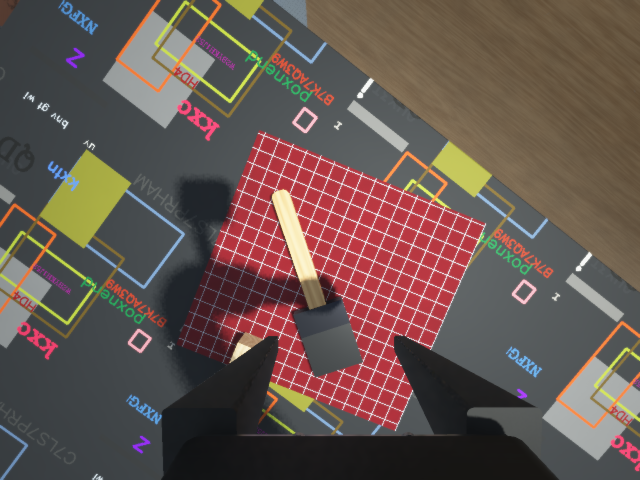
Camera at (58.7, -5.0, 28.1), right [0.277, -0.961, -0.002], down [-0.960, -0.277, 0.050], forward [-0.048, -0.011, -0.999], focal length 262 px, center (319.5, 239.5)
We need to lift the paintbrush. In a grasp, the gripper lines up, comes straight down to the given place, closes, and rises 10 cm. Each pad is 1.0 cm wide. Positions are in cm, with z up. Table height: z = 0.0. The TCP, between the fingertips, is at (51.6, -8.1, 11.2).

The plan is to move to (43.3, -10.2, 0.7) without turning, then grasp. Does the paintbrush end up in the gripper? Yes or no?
No

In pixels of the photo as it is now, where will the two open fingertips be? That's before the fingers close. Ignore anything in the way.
(291, 377) and (362, 377)

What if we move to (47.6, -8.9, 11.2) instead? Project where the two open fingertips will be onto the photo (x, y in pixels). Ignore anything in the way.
(273, 403) and (387, 403)

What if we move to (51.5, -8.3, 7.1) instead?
(288, 322) and (381, 322)
